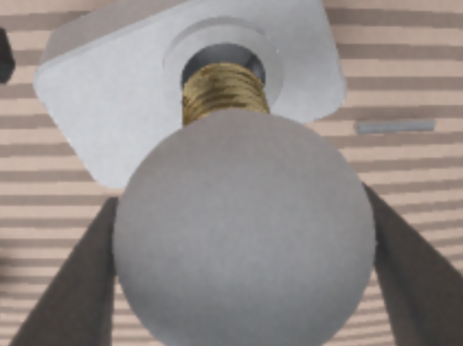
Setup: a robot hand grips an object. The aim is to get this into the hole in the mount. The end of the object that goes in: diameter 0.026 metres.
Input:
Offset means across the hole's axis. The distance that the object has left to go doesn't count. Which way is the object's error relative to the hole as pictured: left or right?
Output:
Left
